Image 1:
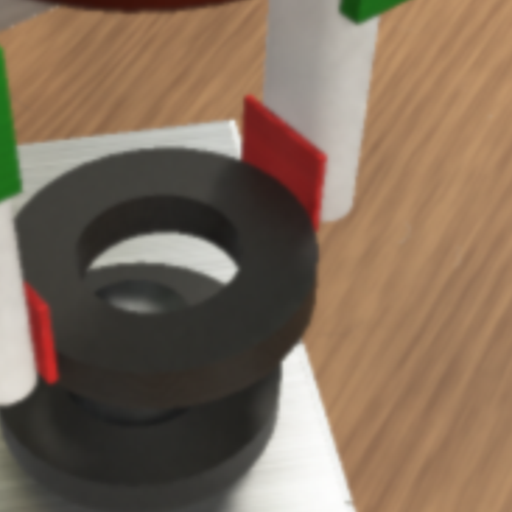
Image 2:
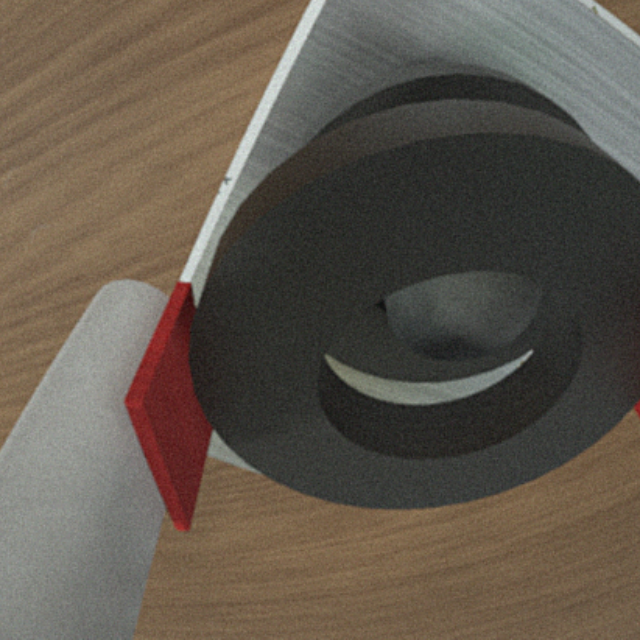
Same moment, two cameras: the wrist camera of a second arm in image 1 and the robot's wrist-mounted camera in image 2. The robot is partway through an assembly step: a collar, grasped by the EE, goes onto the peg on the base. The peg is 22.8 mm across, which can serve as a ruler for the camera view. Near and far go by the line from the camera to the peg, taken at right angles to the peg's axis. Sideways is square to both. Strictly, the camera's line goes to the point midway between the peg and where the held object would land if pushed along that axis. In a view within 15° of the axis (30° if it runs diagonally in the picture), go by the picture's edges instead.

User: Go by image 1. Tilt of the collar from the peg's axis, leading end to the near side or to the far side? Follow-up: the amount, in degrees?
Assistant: 1° to the near side

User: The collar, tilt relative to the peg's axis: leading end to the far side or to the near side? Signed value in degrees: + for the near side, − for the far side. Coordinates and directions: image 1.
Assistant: 1

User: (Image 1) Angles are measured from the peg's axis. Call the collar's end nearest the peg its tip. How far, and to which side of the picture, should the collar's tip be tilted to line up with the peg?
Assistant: 2° to the left

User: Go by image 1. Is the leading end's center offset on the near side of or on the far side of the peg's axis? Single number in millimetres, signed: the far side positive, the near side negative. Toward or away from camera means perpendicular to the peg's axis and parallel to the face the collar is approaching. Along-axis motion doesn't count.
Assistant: 2

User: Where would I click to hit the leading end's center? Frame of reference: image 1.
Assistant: (160, 289)

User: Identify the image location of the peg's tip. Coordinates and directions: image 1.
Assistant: (134, 322)

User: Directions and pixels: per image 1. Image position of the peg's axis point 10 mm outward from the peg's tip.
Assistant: (133, 286)

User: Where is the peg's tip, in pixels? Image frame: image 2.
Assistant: (466, 301)

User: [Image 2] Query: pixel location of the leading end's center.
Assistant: (439, 325)

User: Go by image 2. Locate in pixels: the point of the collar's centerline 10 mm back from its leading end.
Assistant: (455, 382)

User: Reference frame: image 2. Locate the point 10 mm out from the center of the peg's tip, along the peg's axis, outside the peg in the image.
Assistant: (483, 347)

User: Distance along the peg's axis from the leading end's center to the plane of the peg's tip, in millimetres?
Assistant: 7 mm

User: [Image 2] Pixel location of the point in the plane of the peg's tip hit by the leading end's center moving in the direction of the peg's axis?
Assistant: (431, 293)

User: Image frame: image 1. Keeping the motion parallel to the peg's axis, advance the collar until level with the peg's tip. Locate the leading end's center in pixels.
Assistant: (161, 314)
